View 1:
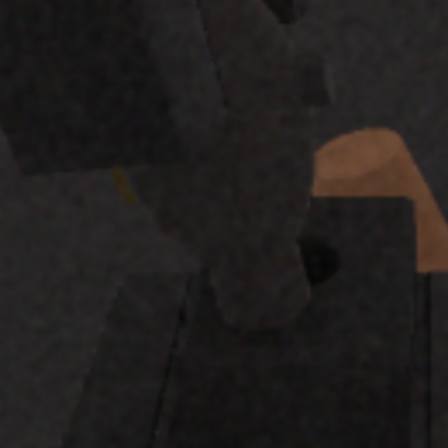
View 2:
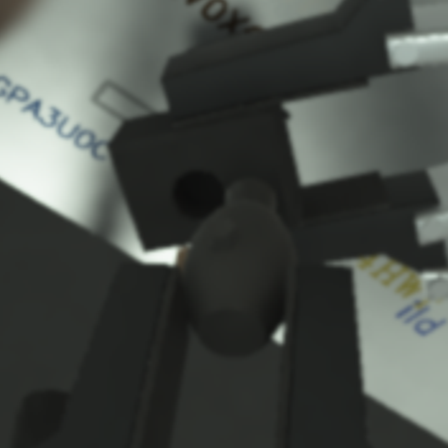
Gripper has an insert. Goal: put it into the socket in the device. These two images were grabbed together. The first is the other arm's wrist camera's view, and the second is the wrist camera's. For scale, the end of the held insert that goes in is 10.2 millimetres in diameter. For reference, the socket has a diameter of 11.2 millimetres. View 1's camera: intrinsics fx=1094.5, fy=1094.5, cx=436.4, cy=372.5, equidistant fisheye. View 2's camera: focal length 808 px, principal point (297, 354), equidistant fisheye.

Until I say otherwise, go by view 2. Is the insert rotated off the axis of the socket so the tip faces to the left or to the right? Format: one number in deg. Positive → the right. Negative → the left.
-4

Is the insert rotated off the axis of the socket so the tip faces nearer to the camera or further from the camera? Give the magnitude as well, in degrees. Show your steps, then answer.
If it were straight, the insert would be seen about 28° from end-on
It's seen about 36° from end-on
Its back end leans 36 - 28 = 8° further from the camera, so its tip points nearer to the camera
=> nearer, 8°

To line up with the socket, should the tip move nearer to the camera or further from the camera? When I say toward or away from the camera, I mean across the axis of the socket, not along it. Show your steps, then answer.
View 2: tip at (250, 198), socket at (199, 196)
View 1: tip at (266, 304), socket at (293, 259)
Let g be the gap along the axis, d the offset away from view 2's camera, and s the offset to the right in view 2
s ≈ 9.9 mm
In view 2 it looks -3.4 mm out along the axis: 0.48 g + 0.87 d - 0.05 s = -3.4
In view 1 it looks -4.7 mm out along the axis: 0.84 g + 0.35 d - 0.42 s = -4.7
Solving: g = 1.0 mm, d = -3.9 mm
=> further
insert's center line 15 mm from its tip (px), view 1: (231, 190)
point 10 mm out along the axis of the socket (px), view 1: (287, 187)
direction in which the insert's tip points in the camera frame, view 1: [0.16, 0.76, 0.62]
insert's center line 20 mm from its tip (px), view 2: (241, 262)
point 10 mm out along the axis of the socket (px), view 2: (190, 220)
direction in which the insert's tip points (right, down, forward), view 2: [0.04, -0.73, 0.68]
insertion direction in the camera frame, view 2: [0.07, -0.61, 0.79]
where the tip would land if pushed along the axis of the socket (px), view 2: (251, 196)
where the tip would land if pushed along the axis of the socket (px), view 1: (267, 311)
